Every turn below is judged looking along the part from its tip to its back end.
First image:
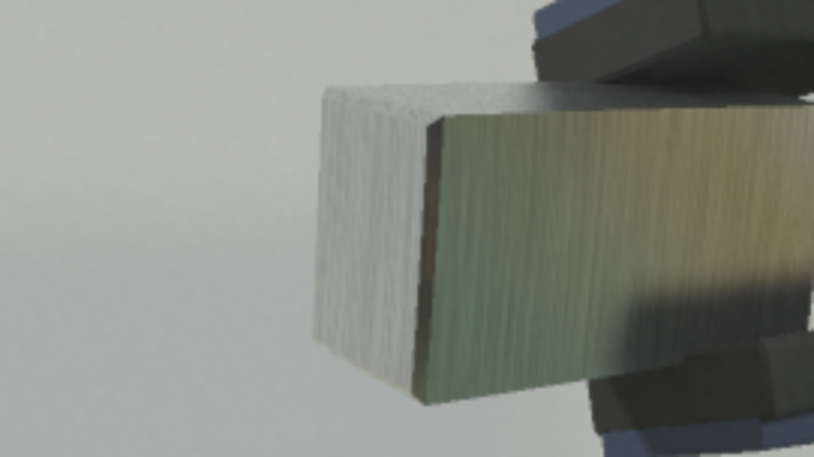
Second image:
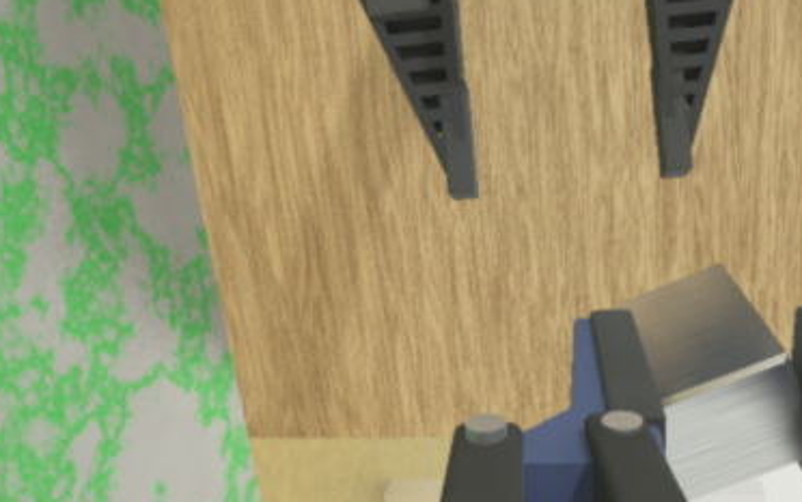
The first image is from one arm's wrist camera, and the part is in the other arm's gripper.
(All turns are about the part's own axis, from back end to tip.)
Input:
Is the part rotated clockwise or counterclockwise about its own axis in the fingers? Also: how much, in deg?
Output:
clockwise, 22.1°
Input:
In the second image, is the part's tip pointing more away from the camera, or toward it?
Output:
away
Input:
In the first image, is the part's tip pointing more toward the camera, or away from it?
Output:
toward
